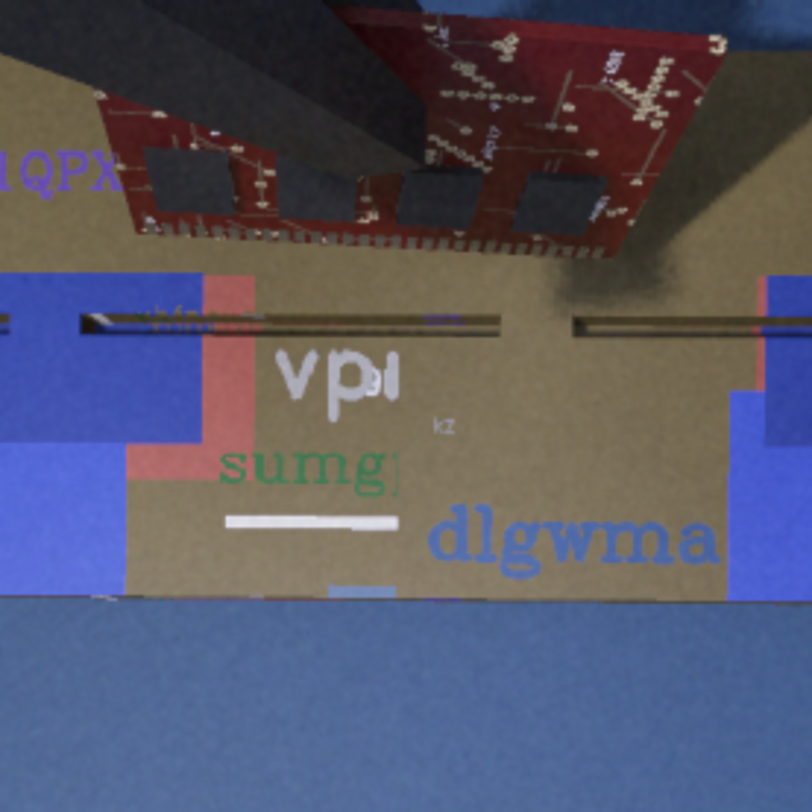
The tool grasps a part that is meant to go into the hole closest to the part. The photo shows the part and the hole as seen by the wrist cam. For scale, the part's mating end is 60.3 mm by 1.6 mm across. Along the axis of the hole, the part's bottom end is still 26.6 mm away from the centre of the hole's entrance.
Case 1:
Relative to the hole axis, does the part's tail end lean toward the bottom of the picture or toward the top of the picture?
Up

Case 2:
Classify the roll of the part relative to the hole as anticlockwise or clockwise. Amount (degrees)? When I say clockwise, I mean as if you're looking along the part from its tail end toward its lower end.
Anticlockwise, 0.7°

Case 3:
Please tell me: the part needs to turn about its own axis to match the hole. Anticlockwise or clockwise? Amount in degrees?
Clockwise, 0.7°

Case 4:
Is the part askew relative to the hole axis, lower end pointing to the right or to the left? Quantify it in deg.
Left, 10.8°

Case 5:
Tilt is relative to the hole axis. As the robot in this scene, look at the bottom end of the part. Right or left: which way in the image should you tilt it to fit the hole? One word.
right

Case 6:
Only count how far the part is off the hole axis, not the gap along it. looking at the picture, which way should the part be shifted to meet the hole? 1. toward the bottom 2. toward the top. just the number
1

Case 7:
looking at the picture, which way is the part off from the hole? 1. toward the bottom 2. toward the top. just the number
2

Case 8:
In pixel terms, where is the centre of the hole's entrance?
x=289, y=325

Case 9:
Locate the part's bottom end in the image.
x=380, y=241

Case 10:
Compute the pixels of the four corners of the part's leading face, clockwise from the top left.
x=144, y=222, x=604, y=248, x=604, y=260, x=144, y=235

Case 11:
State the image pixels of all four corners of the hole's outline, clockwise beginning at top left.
x=80, y=313, x=500, y=315, x=500, y=336, x=80, y=334

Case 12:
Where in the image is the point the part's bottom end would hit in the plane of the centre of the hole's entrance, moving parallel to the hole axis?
x=406, y=297

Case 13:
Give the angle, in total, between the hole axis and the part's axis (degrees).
11.9°
